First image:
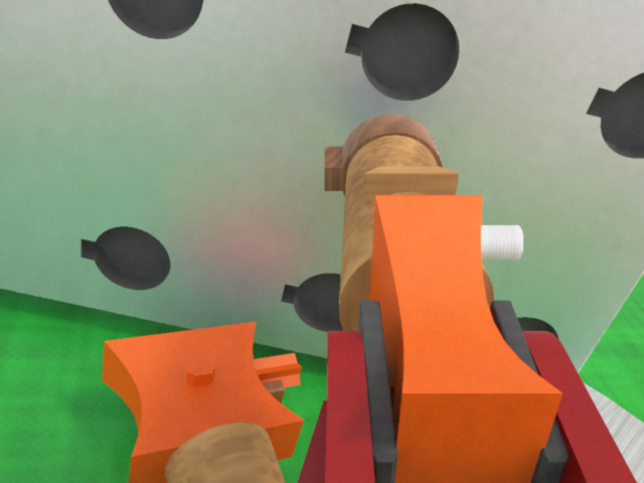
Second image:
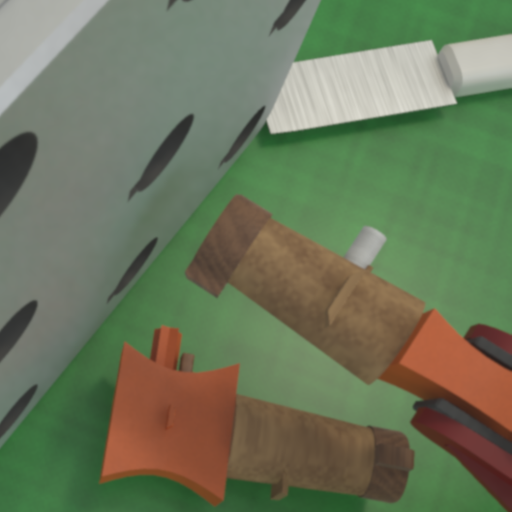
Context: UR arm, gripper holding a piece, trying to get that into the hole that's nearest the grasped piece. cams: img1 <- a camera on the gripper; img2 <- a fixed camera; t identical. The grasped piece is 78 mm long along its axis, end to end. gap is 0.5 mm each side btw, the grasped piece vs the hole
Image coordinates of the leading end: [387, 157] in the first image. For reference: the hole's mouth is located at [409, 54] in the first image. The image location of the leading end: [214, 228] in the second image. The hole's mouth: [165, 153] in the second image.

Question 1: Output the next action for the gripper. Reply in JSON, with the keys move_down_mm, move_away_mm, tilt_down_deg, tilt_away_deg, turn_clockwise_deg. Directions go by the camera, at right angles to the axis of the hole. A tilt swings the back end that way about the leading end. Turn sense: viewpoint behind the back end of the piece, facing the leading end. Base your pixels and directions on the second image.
{"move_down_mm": -7.2, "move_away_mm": -14.6, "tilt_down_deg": 3, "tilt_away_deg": -2, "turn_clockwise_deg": 13}
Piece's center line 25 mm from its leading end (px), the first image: [400, 226]
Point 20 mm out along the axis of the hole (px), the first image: [416, 87]
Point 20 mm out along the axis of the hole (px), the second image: [242, 207]
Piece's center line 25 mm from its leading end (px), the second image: [311, 289]
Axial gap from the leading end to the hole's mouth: 16.3 mm
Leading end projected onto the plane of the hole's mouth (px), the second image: [156, 186]
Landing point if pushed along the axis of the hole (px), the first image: [385, 124]
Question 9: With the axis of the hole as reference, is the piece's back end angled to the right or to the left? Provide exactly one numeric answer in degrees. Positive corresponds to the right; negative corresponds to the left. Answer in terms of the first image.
3
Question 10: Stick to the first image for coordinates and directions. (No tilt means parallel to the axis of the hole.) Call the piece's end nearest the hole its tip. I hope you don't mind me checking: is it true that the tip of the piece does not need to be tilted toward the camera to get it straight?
Yes
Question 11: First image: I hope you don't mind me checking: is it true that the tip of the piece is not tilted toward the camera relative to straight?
No
